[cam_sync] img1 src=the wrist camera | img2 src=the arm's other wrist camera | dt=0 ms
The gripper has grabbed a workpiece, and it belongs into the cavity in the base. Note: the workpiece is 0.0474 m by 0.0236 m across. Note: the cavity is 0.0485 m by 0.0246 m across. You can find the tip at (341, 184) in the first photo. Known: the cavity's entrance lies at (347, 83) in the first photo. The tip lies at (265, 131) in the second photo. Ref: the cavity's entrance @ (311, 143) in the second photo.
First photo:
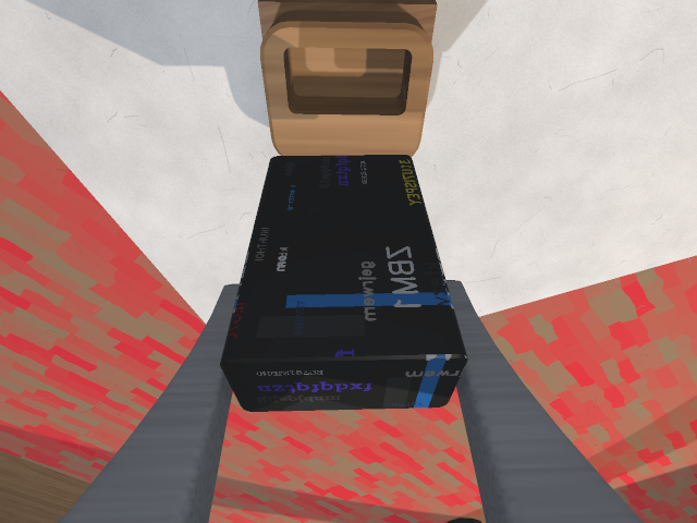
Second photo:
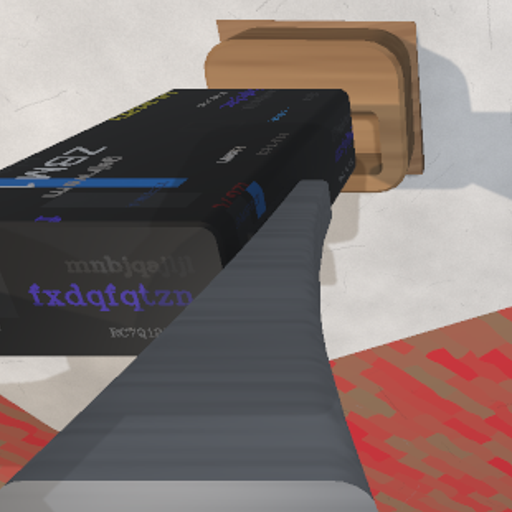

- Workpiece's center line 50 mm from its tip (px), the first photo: (343, 296)
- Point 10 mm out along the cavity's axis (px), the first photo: (347, 92)
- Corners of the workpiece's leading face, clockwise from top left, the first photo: (270, 156), (411, 155), (403, 209), (279, 211)
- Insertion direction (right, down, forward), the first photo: [0.00, -0.69, 0.73]
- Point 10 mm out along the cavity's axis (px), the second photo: (302, 155)
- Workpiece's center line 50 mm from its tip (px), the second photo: (161, 217)
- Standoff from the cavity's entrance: 41.4 mm
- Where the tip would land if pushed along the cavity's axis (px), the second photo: (308, 87)
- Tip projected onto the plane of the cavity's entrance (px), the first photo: (342, 133)

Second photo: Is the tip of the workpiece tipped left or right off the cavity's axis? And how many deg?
Right, 1.3 degrees

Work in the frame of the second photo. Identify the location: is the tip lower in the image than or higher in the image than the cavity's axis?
Higher

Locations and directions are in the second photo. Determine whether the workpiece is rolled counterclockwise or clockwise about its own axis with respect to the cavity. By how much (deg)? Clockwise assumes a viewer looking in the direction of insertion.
Counterclockwise, 0.9 degrees

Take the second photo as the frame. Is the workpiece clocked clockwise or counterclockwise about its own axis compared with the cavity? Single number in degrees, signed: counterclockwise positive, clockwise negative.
0.9

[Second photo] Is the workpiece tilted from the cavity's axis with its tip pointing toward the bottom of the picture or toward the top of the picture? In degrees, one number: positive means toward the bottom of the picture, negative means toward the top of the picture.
2.1
